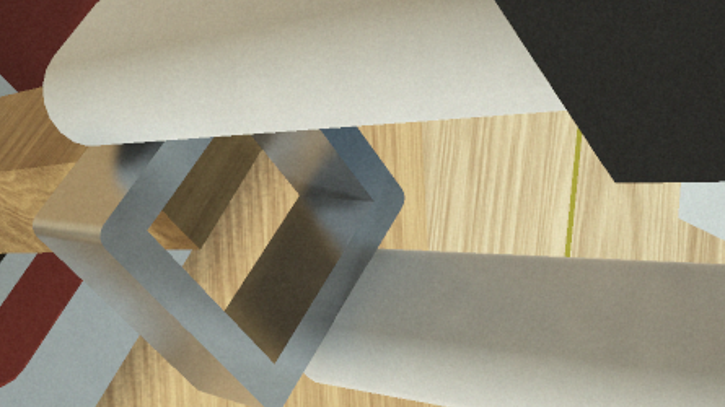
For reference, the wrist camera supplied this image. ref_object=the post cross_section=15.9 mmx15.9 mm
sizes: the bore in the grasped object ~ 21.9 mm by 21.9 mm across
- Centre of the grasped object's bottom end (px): [197, 206]
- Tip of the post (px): [191, 151]
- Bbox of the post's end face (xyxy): [109, 53, 263, 249]
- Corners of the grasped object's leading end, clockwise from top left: [192, 10], [333, 191], [203, 396], [25, 226]
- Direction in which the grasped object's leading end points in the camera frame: [-0.68, -0.06, 0.73]
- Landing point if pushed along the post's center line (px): [172, 208]
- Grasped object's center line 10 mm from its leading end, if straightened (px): [258, 202]
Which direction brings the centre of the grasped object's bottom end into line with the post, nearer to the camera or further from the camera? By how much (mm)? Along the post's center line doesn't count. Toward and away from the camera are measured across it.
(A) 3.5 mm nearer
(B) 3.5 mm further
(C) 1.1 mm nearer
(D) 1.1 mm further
B
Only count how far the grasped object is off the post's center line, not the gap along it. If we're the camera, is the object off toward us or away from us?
toward us
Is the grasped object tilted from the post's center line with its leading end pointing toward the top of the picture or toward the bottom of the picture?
Up
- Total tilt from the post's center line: 6 degrees
